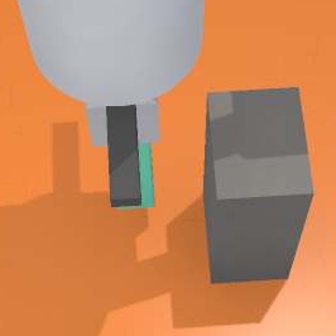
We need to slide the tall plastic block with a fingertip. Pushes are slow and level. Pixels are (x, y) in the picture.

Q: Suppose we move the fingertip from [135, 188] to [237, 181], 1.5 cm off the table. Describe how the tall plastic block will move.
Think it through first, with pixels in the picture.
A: In the picture, it goes mostly right.
The center of mass is at [251, 193]. Projected to the push's height, it's at [246, 221].
The push's line passes above the center of mass.
Pushing right, above the center of mass, turns it clockwise.
Answer: It slides, and turns clockwise by about 35° (seen from above).
